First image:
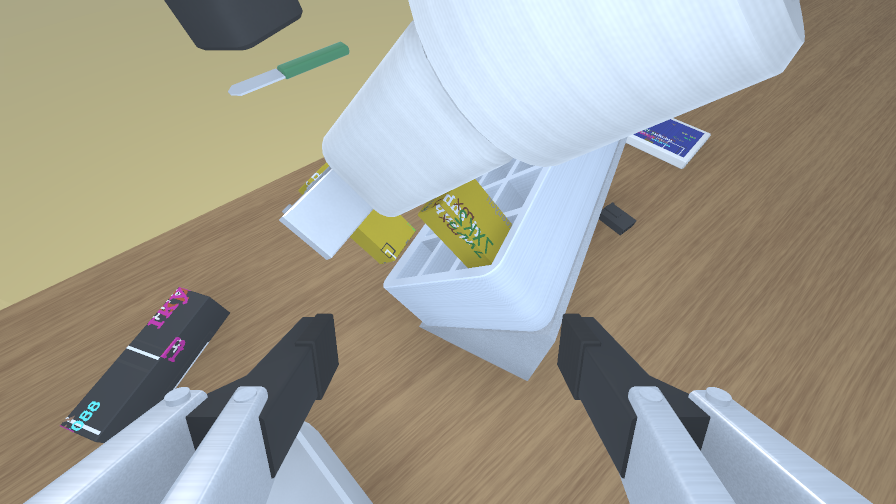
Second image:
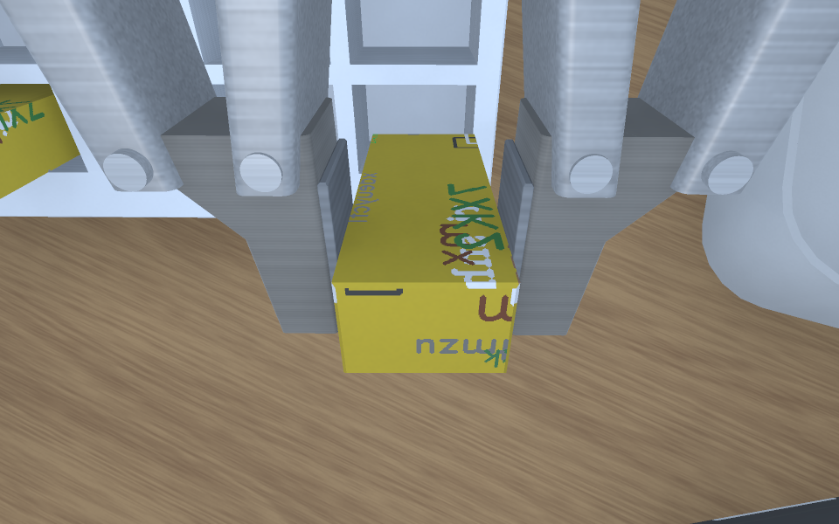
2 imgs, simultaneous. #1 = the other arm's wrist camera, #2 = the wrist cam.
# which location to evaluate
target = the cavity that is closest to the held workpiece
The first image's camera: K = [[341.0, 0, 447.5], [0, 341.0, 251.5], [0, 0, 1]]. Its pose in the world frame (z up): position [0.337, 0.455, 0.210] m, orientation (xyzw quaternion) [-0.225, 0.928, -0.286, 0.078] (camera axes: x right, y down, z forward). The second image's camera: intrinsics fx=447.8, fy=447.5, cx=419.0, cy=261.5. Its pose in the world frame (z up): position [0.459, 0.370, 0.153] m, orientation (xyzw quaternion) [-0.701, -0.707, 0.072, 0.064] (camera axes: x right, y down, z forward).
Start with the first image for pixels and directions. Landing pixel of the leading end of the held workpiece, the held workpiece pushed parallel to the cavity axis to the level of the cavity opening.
(412, 261)

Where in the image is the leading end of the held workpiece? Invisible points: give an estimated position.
(398, 247)

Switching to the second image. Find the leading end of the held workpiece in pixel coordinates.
(423, 166)

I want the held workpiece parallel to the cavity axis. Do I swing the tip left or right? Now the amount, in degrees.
Right, 1°

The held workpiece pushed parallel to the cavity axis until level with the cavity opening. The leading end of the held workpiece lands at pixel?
(423, 148)

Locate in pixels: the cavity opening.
(414, 131)

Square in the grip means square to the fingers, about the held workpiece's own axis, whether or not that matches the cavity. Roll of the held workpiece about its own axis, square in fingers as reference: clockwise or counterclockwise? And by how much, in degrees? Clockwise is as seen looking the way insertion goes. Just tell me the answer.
0°

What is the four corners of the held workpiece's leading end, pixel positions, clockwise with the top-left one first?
(375, 135), (471, 135), (467, 194), (378, 194)

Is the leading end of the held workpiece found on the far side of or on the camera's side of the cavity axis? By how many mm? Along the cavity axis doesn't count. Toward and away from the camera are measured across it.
Far side, 4.3 mm

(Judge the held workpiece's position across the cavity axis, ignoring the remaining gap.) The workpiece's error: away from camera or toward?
Away from the camera.

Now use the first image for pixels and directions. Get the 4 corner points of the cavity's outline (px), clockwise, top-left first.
(421, 241), (443, 235), (416, 275), (395, 279)

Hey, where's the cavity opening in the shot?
(419, 257)

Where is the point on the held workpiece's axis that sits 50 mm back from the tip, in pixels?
(330, 183)

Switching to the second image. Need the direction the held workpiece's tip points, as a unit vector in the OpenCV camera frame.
[0.00, -0.56, 0.83]

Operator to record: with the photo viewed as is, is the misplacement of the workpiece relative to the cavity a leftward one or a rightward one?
Rightward

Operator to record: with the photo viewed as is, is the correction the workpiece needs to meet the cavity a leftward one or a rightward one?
Leftward

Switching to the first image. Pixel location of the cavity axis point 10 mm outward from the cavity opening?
(407, 245)
